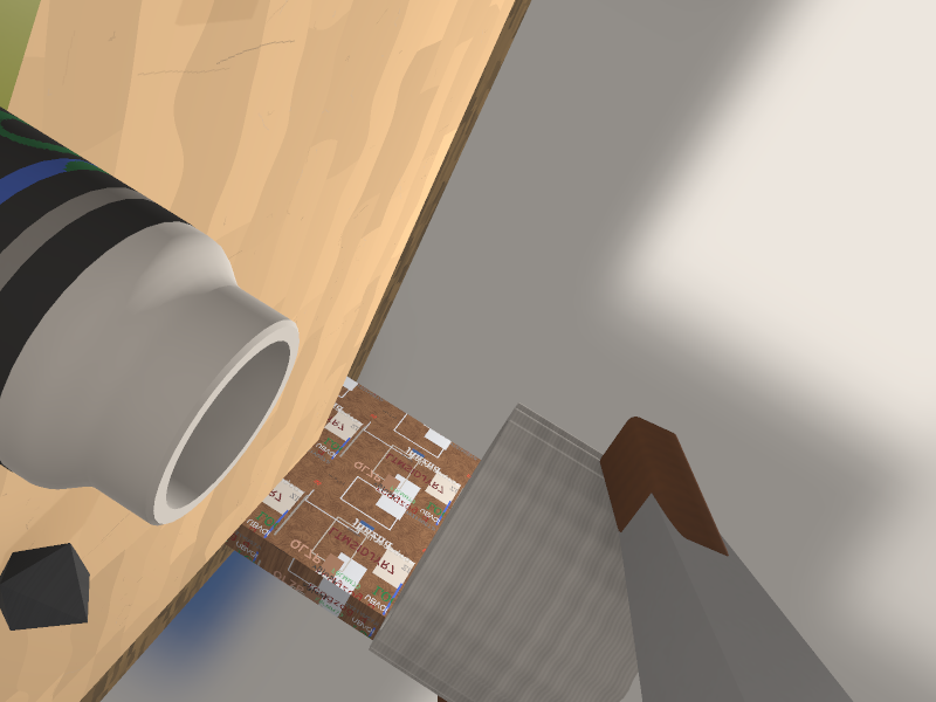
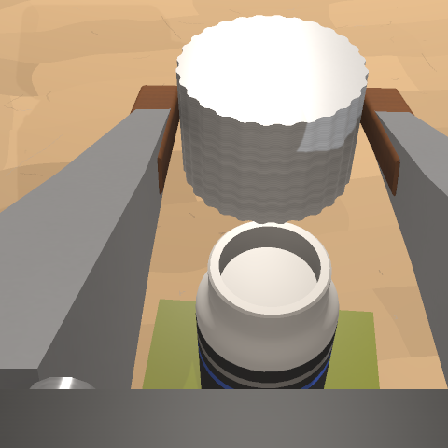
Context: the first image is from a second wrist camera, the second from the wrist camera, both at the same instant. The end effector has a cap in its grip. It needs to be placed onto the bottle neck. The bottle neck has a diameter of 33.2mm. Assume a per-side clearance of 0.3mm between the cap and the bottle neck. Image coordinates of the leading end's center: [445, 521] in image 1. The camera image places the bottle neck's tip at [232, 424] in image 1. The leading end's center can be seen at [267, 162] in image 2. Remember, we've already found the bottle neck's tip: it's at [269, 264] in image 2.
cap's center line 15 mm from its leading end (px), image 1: [537, 579]
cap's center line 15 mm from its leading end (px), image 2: [269, 111]
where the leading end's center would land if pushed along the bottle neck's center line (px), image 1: [255, 400]
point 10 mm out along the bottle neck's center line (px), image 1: [292, 462]
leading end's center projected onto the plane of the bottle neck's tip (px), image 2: [262, 249]
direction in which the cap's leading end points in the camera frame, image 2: [-0.02, 0.70, 0.71]
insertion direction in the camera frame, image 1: [-0.85, -0.52, 0.08]

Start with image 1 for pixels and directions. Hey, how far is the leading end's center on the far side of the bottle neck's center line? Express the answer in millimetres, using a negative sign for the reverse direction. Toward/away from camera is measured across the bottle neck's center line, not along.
3

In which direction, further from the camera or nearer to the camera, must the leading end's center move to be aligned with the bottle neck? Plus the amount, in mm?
3 mm nearer
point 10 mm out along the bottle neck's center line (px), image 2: [271, 239]

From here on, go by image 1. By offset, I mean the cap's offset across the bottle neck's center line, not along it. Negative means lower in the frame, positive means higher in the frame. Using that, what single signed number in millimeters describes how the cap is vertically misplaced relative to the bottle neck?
+4 mm

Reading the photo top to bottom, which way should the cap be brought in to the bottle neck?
Toward the bottom

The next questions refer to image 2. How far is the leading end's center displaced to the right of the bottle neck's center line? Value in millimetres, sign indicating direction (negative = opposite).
-2

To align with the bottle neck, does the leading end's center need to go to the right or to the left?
right
